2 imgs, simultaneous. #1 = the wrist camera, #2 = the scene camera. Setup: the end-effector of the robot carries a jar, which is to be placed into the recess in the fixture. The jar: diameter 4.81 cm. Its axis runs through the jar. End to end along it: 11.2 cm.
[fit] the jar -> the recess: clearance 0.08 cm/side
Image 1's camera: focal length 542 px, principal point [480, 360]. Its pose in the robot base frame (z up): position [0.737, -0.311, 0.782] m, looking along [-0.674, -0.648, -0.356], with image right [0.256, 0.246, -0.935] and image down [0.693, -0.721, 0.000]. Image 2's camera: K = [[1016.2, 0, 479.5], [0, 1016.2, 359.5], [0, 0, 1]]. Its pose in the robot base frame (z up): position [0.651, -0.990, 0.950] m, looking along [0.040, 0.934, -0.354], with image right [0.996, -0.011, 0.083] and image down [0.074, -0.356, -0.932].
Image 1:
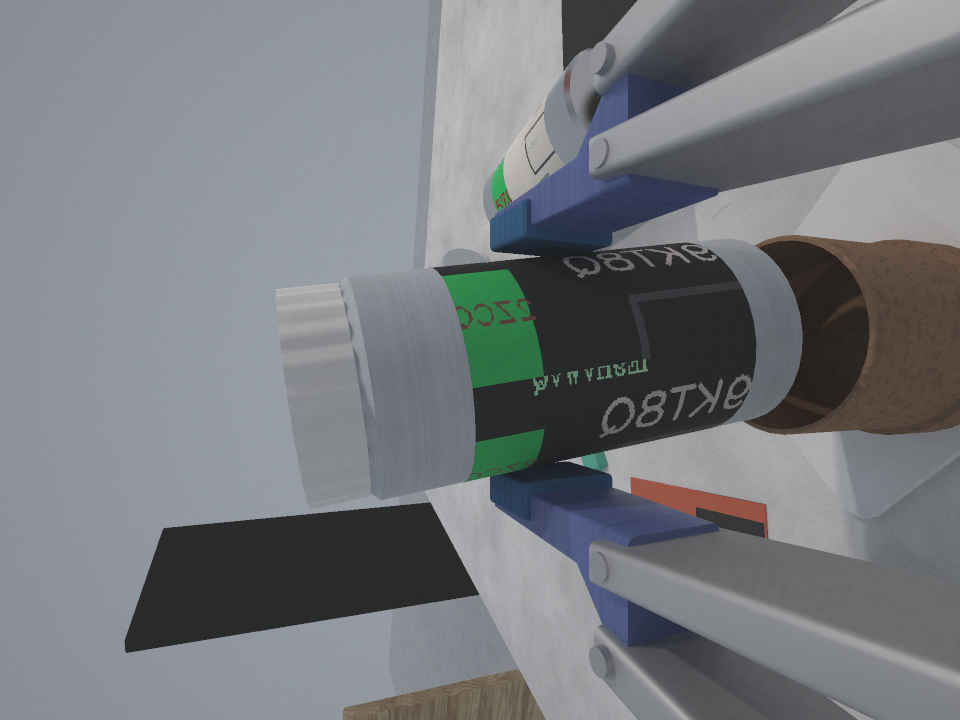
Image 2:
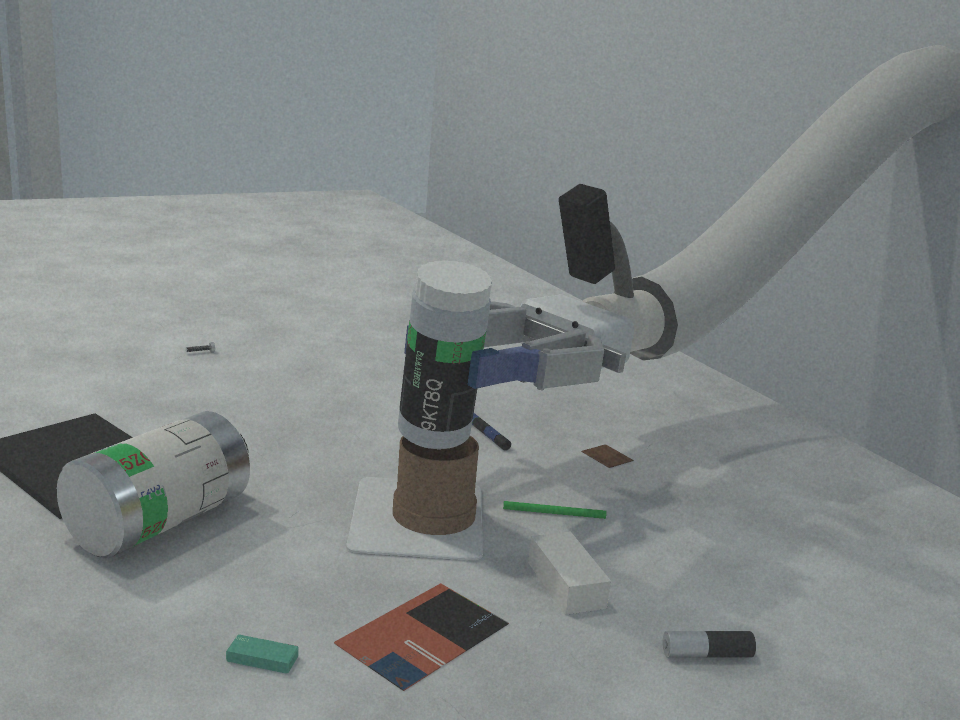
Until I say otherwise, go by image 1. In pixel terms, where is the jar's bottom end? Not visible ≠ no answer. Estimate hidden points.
[730, 329]
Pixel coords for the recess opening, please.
[773, 335]
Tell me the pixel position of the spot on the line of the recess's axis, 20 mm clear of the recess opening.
[715, 334]
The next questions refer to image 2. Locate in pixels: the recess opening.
[439, 443]
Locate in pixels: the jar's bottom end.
[434, 429]
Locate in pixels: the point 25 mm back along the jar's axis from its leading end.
[438, 397]
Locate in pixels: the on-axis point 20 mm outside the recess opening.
[441, 415]
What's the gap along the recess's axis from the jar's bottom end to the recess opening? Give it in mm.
10 mm
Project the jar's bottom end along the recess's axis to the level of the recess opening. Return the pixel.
[432, 444]
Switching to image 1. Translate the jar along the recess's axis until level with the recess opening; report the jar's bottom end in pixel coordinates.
[760, 330]
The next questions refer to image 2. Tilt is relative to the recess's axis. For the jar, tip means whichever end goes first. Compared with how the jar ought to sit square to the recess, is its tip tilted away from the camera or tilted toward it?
Away from the camera
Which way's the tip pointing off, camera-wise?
Away from the camera.
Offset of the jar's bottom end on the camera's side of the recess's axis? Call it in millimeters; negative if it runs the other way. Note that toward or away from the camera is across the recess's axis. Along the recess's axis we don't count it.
2
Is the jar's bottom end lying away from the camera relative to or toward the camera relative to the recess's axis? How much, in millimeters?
Toward, 2 mm
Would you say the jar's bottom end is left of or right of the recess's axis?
Left
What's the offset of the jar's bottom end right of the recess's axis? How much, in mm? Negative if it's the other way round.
-4
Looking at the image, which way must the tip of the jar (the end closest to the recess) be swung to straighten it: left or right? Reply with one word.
right
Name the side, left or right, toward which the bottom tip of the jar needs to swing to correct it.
right
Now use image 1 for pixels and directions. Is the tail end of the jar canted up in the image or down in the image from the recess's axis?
Down
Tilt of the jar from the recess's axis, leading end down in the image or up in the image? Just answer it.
Up
